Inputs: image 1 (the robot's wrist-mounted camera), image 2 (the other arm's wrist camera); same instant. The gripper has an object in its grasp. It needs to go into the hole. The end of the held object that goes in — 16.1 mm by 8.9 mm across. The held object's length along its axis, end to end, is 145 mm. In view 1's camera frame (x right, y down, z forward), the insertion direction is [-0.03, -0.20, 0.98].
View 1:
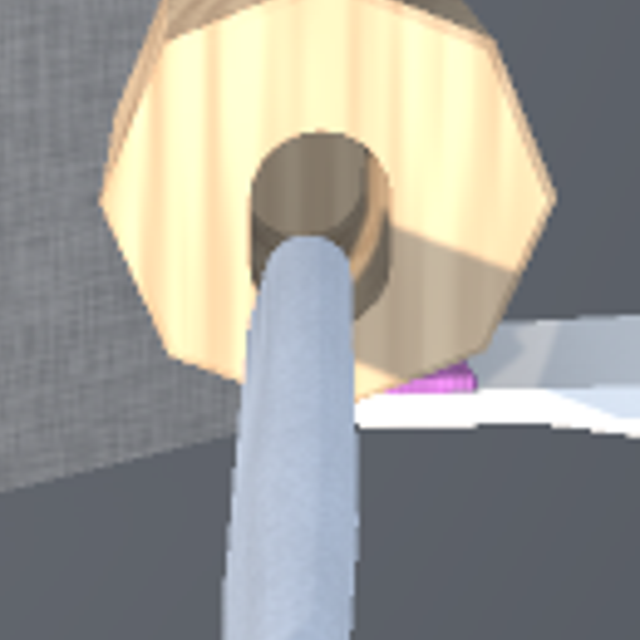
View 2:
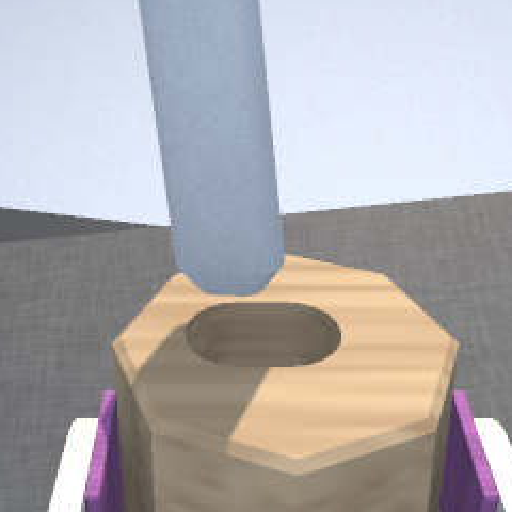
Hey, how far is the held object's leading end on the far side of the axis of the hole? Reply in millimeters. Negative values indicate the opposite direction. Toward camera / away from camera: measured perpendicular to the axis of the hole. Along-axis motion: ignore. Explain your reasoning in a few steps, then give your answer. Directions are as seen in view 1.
View 1: leading end at x=298, y=288, hole at x=320, y=231
View 2: leading end at x=232, y=286, hole at x=263, y=332
Let g be the gap along the axis, d the offset away from view 1's camera, and s the offset to the right in view 1
s ≈ -3.4 mm
In view 1 it looks 5.4 mm out along the axis: 0.3 g + 0.95 d + 0.03 s = 5.4
In view 2 it looks 6.4 mm out along the axis: 0.81 g - 0.13 d - 0.57 s = 6.4
Solving: g = 6.1 mm, d = 3.9 mm
So: 3.9
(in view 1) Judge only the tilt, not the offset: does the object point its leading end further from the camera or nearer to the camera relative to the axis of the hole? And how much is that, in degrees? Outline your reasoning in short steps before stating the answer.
Leading end at x=298, y=288
50 mm back along its center line: x=290, y=546
If it were straight, that would be at x=332, y=487
The difference has a component of 52.2 px further from the camera
At about 11.34 px/mm, that's 52.2 / 11.34 = 4.6 mm
Its rear end leans asin(4.6 / 50) = 5° that way, so its leading end points nearer to the camera
So: Nearer, 5°
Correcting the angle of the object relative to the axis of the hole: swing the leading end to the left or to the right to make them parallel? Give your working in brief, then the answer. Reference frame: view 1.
Leading end at x=298, y=288
50 mm back along its center line: x=290, y=546
If it were straight, that would be at x=332, y=487
The difference has a component of 52.5 px to the left
At about 12.21 px/mm, that's 52.5 / 12.21 = 4.3 mm
Its rear end leans asin(4.3 / 50) = 5° that way, so its leading end points to the right
So: Left
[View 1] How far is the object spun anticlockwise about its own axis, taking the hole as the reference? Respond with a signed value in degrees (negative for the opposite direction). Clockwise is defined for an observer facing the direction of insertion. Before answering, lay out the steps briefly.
Across its leading end, its midline runs from x=275, y=281 to x=322, y=294
Matched to the hole, that would run from x=274, y=287 to x=323, y=288
So it's rolled about 16° clockwise
So: -16
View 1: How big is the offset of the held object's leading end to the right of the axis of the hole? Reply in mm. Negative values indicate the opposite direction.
-3.4
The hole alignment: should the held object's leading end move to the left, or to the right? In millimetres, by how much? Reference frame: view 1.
Right, 3.4 mm
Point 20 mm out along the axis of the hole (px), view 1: x=333, y=291
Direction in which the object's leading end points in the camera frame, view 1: [0.04, -0.31, 0.95]
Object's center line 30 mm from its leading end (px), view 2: x=209, y=88
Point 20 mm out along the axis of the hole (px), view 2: x=264, y=209
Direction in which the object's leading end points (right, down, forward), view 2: [0.11, 0.95, 0.30]
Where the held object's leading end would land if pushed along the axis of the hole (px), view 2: x=232, y=321
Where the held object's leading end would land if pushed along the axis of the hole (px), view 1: x=295, y=270
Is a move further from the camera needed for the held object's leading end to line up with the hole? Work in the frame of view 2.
No
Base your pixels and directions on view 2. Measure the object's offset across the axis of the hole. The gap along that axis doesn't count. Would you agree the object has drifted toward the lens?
No
